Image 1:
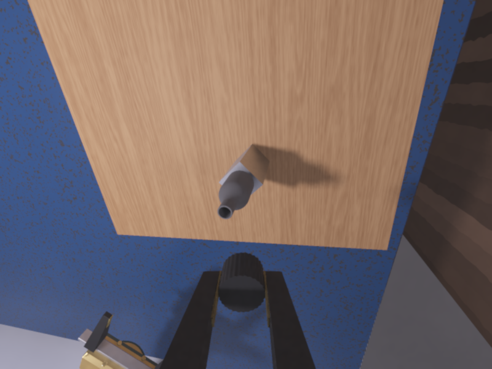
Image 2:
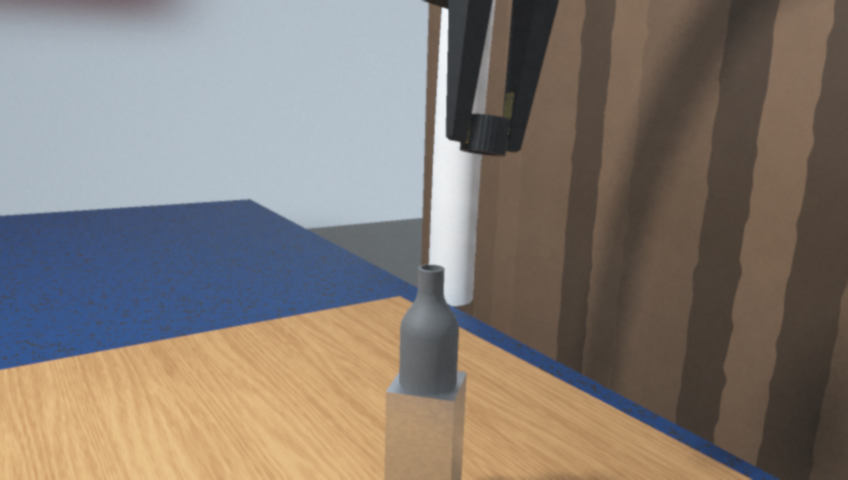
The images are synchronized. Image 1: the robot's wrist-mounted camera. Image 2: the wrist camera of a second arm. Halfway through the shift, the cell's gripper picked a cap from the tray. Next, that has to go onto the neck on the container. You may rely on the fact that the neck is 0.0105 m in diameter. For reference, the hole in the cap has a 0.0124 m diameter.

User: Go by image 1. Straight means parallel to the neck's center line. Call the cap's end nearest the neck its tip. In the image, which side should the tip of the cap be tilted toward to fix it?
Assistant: Right

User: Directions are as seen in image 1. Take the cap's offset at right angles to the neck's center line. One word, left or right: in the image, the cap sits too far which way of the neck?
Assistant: right

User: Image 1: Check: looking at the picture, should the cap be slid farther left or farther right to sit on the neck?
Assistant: Farther left

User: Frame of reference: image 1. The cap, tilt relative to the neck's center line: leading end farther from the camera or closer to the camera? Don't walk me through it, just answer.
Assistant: farther

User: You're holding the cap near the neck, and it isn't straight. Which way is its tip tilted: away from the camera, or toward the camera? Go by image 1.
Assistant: away

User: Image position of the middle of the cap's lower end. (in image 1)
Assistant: (242, 269)

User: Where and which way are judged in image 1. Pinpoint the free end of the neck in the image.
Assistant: (224, 212)

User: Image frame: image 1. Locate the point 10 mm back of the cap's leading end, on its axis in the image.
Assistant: (242, 286)

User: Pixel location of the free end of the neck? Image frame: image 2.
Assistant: (431, 267)

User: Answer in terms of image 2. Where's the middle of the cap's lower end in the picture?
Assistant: (482, 153)

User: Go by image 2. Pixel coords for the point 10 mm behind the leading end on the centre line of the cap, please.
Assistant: (485, 127)

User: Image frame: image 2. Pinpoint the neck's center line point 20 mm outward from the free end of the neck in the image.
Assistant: (433, 218)

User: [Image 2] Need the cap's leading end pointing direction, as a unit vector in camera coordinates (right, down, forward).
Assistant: [-0.13, 0.99, 0.06]

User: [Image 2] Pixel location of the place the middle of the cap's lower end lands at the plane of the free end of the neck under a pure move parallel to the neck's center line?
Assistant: (476, 262)

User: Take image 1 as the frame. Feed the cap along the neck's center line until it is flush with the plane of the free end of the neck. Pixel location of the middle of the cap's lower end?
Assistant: (256, 216)

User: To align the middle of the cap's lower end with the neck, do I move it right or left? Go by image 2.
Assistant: left

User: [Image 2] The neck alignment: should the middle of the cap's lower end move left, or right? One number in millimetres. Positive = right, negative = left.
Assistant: -18

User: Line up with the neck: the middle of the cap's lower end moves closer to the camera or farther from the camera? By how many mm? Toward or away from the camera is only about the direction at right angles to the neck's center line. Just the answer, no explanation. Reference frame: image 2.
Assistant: closer, 11 mm

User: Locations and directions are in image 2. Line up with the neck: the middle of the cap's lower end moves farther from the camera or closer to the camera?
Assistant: closer
